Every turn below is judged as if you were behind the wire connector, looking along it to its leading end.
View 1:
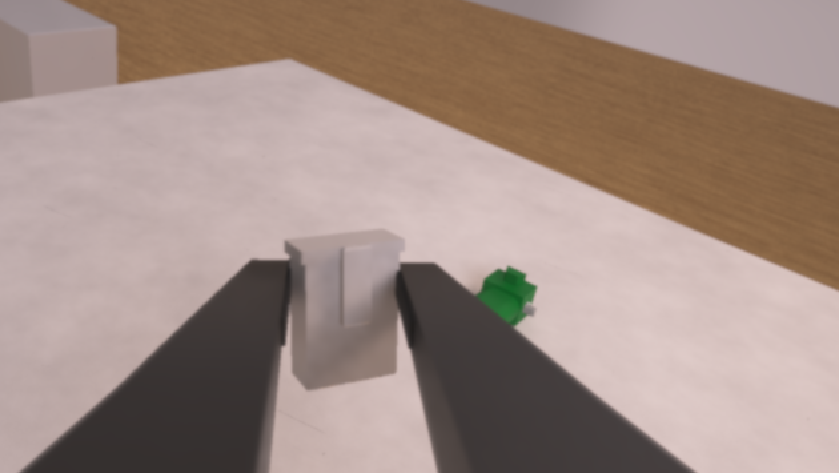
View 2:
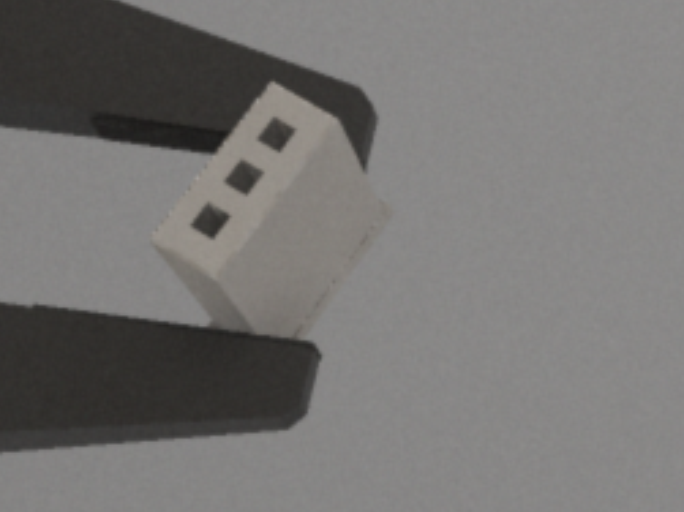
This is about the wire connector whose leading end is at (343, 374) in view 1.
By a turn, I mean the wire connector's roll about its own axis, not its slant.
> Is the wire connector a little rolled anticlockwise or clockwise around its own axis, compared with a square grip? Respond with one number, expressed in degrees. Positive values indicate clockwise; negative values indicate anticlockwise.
-23

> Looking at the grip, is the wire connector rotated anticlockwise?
Yes
